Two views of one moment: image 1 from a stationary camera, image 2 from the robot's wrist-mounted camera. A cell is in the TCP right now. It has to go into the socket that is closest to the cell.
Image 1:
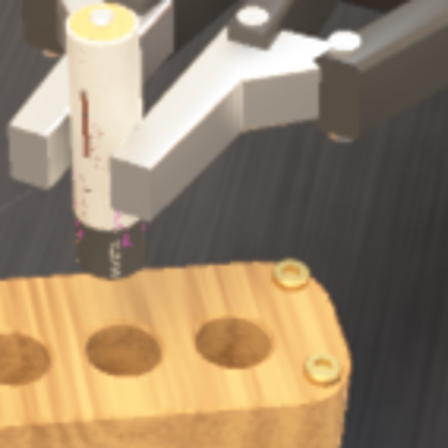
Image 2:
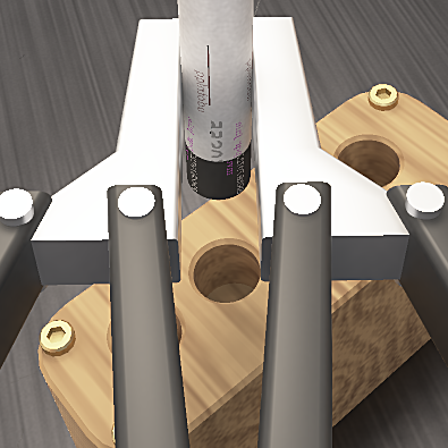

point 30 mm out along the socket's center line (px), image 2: (207, 162)
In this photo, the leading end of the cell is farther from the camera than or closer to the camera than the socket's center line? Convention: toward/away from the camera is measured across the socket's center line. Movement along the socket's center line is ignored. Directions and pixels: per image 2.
farther
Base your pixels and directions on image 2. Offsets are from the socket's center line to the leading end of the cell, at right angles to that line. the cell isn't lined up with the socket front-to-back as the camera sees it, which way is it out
back, away from the camera
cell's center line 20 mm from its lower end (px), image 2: (217, 92)
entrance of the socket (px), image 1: (123, 347)
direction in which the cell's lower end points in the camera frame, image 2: [0.02, 0.73, 0.68]
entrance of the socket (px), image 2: (226, 270)
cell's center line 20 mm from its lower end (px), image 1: (107, 155)
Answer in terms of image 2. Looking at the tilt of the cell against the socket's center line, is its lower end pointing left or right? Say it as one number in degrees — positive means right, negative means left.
-5
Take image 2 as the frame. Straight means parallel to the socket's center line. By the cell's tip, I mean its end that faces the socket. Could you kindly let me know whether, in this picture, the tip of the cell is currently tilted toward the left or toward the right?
The tip is tilted toward the left.
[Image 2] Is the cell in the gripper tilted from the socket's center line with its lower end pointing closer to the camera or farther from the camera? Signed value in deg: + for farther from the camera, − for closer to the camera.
+1
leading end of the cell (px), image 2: (218, 175)
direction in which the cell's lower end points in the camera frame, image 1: [0.09, 0.84, 0.53]
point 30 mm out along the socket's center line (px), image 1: (132, 203)
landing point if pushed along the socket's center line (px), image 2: (230, 249)
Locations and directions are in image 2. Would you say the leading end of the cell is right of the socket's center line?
yes
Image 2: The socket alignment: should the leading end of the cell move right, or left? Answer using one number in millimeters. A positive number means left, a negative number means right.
+1.4
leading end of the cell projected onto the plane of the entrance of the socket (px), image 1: (105, 361)
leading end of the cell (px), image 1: (111, 260)
